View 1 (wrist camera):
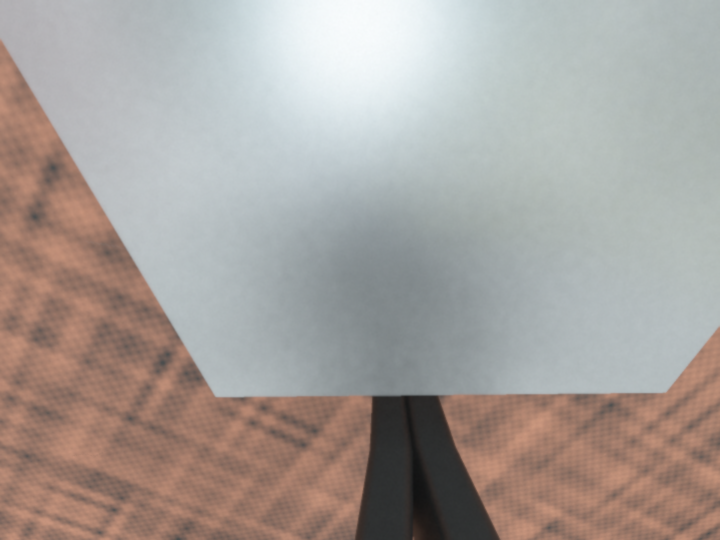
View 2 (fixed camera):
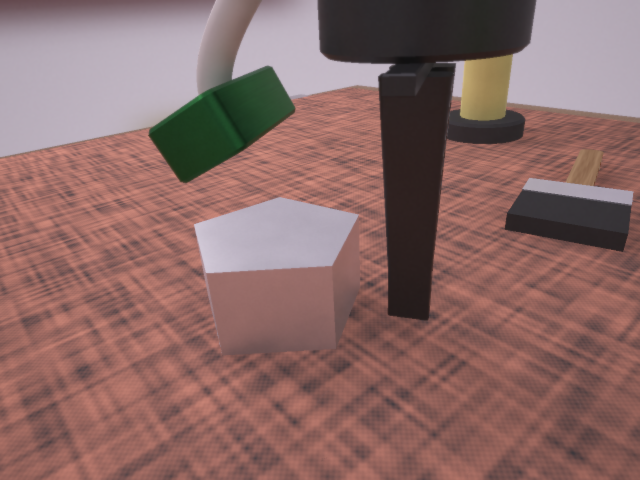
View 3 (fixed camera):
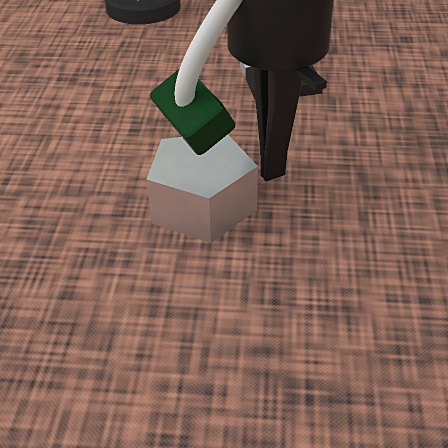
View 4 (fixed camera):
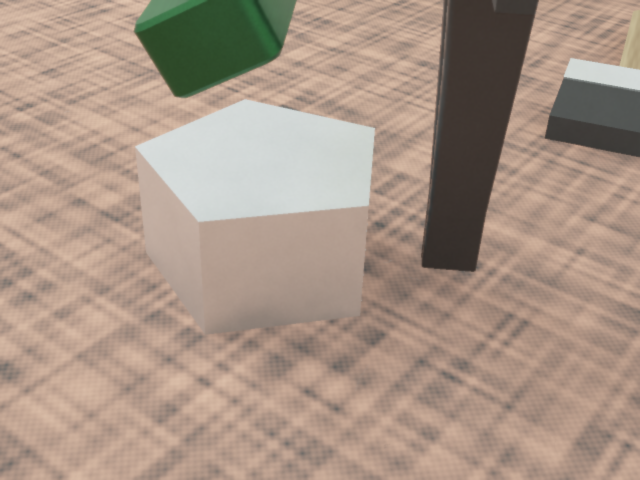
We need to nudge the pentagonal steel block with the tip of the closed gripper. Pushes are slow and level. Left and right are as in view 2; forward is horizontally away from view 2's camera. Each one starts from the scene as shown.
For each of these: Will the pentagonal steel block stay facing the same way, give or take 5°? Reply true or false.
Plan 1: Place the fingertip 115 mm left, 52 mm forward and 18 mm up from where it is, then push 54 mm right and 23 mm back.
false
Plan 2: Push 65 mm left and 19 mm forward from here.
true
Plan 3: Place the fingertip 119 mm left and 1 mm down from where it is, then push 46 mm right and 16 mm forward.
true
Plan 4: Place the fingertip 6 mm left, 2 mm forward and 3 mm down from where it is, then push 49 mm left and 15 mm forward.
true
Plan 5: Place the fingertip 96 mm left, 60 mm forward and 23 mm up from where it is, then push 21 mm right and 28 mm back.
true
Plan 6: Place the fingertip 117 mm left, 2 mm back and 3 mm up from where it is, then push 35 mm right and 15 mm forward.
true
